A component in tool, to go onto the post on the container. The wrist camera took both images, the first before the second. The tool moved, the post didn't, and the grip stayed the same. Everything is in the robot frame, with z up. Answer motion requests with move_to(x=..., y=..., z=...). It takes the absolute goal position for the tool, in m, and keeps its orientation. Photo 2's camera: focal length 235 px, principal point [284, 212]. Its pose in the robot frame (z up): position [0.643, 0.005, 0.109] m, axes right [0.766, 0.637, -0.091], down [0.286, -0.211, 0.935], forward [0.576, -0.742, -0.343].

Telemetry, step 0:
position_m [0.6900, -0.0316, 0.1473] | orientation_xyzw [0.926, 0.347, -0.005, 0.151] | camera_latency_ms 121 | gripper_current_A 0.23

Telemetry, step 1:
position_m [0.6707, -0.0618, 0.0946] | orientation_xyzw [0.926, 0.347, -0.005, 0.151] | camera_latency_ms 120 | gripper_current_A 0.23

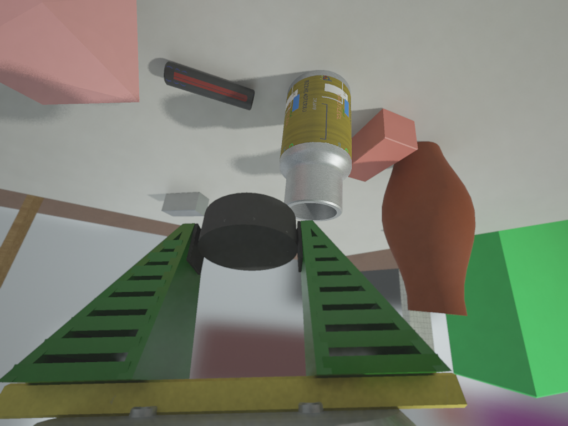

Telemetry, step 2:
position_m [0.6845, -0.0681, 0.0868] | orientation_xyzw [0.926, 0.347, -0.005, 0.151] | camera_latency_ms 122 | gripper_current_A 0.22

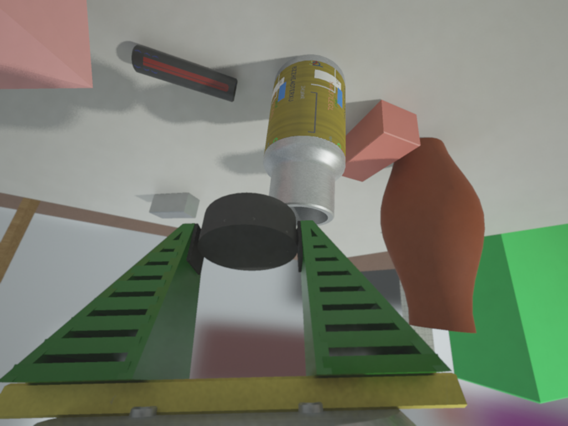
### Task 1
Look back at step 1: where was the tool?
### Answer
[0.6707, -0.0618, 0.0946]
